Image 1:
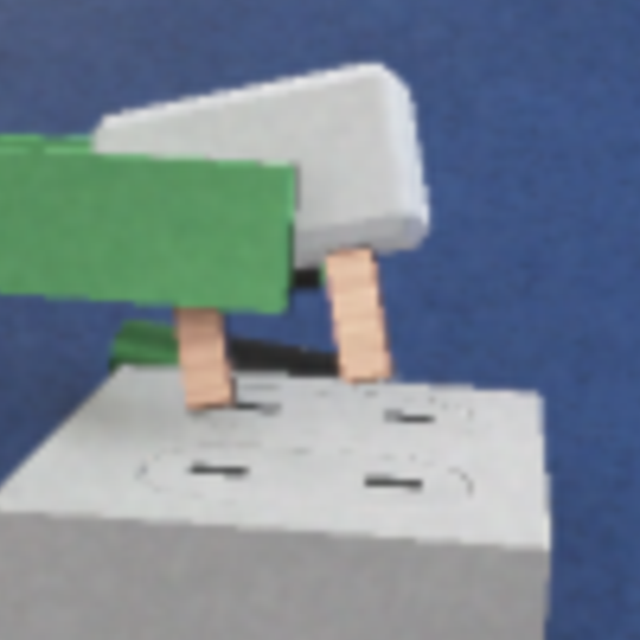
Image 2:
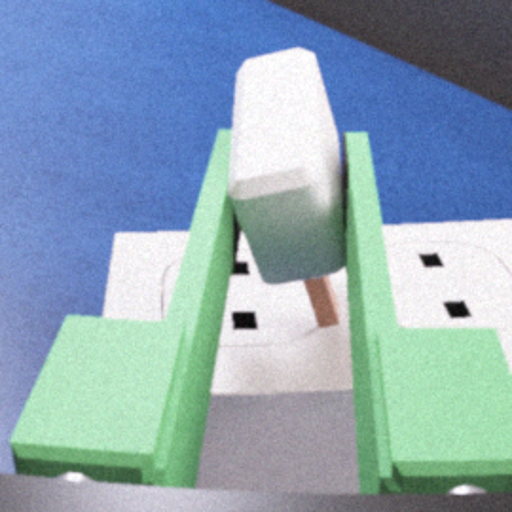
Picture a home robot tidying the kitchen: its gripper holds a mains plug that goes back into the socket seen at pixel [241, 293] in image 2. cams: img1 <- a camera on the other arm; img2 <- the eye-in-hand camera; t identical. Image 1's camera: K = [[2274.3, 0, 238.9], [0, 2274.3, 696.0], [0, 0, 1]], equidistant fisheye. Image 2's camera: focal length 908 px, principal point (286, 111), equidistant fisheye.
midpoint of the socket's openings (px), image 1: (331, 412)
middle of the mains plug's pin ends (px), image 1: (290, 395)
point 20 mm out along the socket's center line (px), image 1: (339, 274)
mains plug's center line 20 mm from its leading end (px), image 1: (270, 252)
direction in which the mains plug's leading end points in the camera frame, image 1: [0.13, 0.99, -0.01]
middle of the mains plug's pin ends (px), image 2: (327, 278)
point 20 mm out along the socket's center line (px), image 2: (240, 205)
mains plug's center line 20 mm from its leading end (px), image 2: (302, 203)
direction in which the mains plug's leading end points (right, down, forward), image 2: [0.26, 0.81, 0.52]
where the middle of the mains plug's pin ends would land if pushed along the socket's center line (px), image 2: (326, 300)
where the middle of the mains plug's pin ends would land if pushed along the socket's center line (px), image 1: (288, 433)
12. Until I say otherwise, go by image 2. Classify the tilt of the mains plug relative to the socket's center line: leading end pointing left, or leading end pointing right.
right
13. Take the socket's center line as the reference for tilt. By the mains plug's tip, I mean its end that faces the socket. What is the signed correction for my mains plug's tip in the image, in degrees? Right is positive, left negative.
-16°
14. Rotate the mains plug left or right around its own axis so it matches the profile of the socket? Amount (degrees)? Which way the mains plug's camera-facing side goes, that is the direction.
8° right
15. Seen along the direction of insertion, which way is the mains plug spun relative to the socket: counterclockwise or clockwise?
It's spun clockwise.
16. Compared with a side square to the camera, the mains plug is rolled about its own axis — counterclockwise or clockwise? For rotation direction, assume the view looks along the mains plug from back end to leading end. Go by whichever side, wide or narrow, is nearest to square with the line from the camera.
clockwise
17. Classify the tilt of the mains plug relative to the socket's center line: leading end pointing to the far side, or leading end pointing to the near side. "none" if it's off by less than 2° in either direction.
far side
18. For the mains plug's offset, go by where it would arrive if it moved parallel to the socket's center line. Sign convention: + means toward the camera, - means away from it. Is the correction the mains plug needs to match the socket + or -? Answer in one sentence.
The correction is -.
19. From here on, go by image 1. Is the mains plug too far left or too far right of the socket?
left
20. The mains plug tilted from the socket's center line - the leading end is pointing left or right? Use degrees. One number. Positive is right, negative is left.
11
